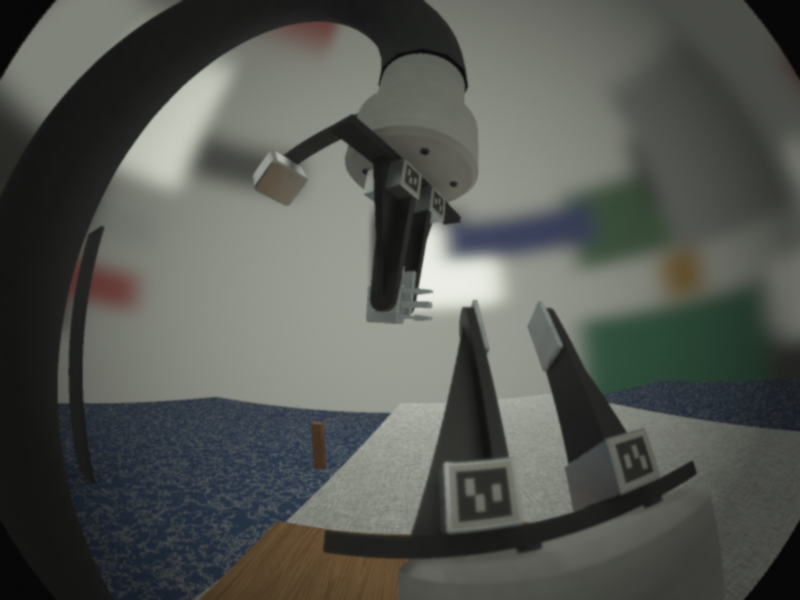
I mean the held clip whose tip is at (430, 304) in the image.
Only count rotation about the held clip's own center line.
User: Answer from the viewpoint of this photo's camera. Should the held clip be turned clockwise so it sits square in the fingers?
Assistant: Yes
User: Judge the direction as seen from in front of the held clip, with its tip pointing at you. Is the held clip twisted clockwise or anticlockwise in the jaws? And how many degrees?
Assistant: 7.2° anticlockwise
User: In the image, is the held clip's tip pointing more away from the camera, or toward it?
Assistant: Toward
